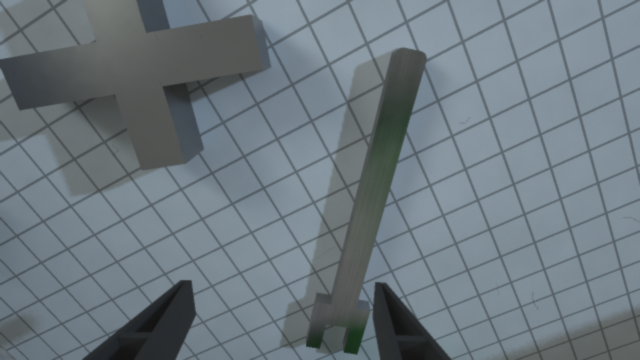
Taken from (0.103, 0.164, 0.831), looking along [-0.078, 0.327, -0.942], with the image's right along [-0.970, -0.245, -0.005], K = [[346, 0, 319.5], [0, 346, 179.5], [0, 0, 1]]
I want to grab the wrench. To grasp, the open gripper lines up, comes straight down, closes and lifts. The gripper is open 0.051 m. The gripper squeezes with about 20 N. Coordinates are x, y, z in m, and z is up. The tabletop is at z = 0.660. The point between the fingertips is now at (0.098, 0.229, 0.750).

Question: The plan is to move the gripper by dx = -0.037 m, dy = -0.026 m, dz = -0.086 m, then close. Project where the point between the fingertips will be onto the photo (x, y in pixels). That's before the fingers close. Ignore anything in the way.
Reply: (384, 159)

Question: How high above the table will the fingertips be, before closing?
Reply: 0.003 m

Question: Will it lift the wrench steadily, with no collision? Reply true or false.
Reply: true

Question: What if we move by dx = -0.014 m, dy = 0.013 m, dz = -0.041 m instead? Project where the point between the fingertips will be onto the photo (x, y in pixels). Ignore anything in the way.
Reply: (319, 264)

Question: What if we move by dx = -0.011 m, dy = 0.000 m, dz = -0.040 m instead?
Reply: (322, 238)

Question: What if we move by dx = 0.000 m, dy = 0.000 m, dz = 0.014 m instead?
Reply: (278, 335)
